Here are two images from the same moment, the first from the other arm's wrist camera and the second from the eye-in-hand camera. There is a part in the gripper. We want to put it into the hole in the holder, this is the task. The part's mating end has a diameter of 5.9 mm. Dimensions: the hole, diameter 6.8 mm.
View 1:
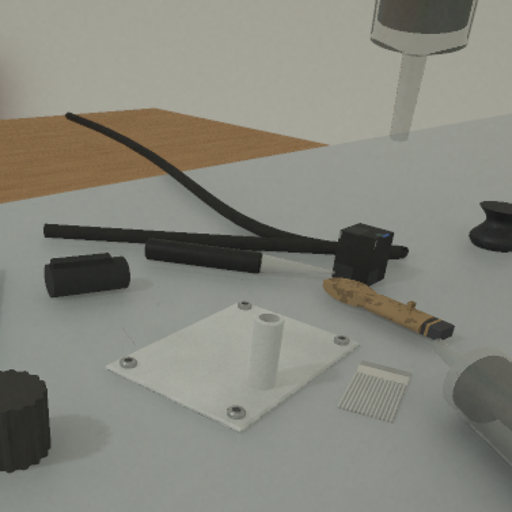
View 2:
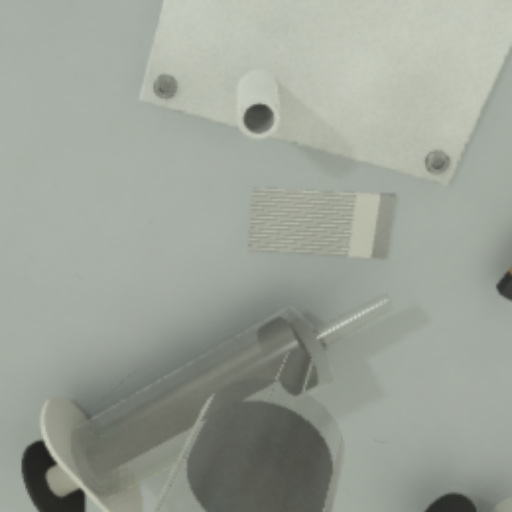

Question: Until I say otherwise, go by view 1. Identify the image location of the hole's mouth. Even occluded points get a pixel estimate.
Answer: (269, 317)

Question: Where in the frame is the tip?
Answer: (398, 137)

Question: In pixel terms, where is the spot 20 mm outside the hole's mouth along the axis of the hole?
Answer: (277, 256)

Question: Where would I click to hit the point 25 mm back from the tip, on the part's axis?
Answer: (419, 32)

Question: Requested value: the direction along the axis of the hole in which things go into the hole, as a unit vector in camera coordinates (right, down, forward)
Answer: [-0.07, 0.84, 0.53]

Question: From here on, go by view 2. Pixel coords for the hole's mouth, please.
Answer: (258, 118)

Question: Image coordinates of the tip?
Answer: (299, 360)

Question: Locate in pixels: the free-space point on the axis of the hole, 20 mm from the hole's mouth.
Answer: (260, 149)

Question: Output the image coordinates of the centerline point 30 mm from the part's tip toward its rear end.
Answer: (260, 467)

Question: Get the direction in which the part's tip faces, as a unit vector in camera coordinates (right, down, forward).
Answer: [0.33, -0.45, 0.83]

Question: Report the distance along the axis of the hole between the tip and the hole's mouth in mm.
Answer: 55 mm

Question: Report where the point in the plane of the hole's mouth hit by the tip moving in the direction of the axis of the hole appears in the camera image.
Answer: (285, 229)

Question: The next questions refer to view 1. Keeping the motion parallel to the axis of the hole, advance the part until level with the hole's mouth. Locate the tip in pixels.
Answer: (357, 328)

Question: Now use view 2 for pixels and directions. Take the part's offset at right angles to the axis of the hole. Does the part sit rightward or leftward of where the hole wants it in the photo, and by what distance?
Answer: Rightward, 4 mm

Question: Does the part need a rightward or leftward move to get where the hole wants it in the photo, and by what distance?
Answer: Leftward, 4 mm

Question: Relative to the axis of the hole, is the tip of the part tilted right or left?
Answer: Right

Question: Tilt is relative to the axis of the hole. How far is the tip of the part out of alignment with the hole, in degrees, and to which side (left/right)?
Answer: 14 degrees, right

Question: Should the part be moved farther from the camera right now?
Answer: No

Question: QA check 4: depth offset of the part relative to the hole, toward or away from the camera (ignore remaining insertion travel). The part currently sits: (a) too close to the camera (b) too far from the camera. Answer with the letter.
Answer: b
